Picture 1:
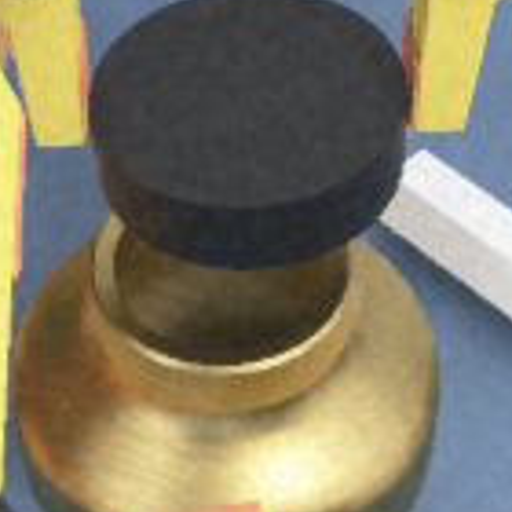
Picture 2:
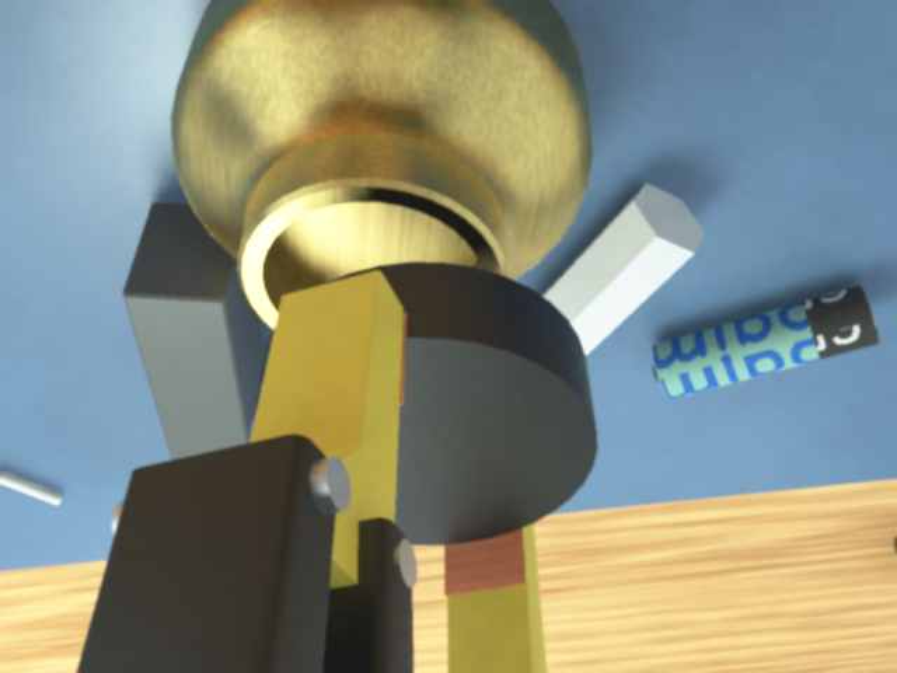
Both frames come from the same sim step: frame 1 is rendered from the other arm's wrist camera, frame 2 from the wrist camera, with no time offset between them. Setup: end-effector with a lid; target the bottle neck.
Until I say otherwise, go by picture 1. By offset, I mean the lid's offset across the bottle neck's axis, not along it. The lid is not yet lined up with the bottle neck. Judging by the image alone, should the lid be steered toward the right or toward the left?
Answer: Toward the left
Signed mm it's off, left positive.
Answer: -4.9 mm
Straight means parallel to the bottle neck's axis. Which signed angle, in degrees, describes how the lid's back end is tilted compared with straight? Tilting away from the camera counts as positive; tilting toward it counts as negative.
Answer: +2°
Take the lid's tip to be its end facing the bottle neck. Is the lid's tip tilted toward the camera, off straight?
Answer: Yes.
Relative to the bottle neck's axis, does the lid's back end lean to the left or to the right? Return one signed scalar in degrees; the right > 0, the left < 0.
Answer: -3
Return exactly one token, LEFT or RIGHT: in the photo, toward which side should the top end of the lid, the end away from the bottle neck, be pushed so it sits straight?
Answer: RIGHT
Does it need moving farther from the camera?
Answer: No.
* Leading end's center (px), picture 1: (250, 154)
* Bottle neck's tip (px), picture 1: (221, 261)
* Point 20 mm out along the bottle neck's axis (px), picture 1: (219, 181)
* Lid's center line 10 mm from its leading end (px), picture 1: (247, 109)
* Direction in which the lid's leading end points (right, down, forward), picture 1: [0.11, 0.68, 0.72]
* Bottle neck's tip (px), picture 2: (372, 285)
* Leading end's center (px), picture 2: (425, 379)
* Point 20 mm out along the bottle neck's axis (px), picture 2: (364, 382)
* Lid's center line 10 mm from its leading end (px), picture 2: (424, 432)
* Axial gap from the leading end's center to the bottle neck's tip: 17.6 mm
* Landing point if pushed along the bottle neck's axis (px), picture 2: (427, 295)
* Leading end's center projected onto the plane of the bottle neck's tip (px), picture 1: (250, 224)
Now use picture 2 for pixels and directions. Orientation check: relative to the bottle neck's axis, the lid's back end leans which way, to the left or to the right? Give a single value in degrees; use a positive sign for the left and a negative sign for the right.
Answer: -1
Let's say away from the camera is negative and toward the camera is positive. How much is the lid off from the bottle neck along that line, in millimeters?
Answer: -1.5 mm
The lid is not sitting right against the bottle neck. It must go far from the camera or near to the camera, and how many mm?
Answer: Near to the camera, by 1.5 mm.
